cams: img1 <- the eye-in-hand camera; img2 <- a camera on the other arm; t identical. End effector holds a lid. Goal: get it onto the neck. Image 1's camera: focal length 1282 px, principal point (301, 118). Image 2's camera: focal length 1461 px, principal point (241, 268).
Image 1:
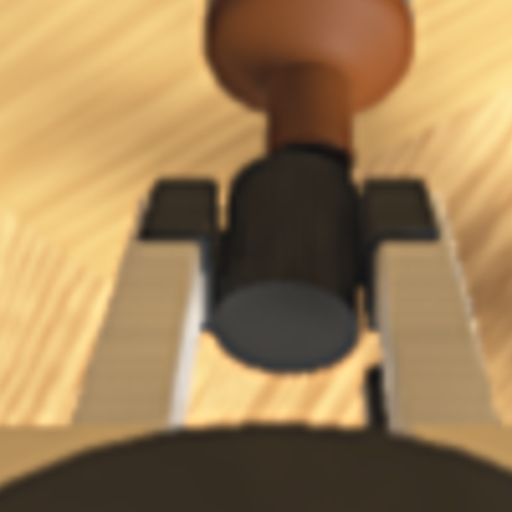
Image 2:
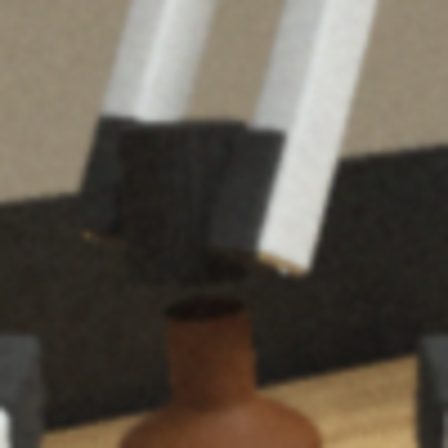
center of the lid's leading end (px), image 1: (294, 200)
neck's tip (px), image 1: (309, 166)
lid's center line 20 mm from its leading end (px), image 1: (286, 315)
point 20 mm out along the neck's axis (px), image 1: (310, 288)
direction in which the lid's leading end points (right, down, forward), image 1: [0.04, -0.67, 0.74]
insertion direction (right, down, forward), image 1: [0.00, -0.76, 0.65]
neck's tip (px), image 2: (206, 308)
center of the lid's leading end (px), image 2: (189, 274)
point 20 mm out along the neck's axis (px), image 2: (194, 179)
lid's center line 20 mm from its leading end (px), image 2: (182, 141)
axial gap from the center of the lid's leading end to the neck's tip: 5 mm
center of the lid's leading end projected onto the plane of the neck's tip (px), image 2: (192, 307)
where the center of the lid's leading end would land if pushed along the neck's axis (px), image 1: (294, 170)
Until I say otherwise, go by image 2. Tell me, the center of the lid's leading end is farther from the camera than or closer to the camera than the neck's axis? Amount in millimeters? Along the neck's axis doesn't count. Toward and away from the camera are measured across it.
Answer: farther, 1 mm
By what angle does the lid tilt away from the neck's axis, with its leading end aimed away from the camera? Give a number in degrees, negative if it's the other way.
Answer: -7
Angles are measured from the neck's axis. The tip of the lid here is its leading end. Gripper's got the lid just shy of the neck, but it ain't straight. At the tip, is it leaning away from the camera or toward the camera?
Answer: Toward
